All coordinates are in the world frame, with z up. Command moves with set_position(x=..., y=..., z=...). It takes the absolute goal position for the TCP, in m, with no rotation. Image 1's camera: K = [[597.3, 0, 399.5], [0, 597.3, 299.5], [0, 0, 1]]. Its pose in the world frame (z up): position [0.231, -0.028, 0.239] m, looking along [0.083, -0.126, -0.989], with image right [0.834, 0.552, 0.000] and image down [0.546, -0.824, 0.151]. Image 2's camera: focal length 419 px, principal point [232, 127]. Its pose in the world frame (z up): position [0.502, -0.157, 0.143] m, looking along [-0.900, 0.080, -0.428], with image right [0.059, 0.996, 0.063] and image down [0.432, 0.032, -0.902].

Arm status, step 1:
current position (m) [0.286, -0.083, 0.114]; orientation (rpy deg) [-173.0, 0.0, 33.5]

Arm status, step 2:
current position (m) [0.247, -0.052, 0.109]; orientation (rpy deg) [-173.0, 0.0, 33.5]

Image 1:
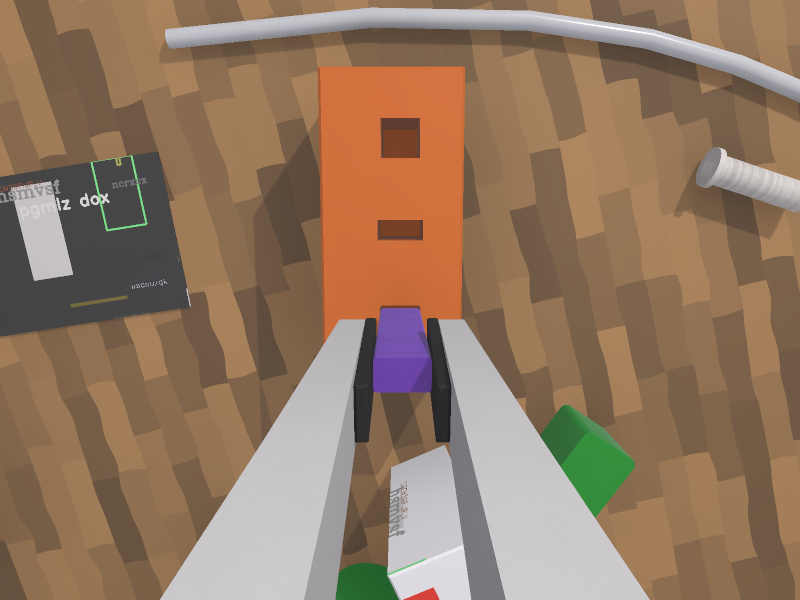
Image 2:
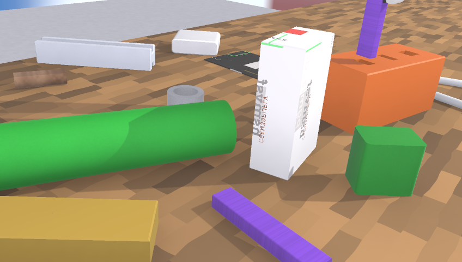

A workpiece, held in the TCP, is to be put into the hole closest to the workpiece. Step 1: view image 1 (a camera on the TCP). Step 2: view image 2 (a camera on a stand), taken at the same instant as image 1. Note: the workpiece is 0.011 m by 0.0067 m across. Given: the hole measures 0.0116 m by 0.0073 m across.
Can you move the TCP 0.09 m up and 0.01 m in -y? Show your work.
Now at [0.247, -0.052, 0.109]
Move by [0.000, -0.010, 0.090]
x: 0.247 + 0.000 = 0.247
y: -0.052 - 0.010 = -0.062
z: 0.109 + 0.090 = 0.199
Final answer: set_position(x=0.247, y=-0.062, z=0.199)

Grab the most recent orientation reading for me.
[-173.0, 0.0, 33.5]

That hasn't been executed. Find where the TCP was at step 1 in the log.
[0.286, -0.083, 0.114]
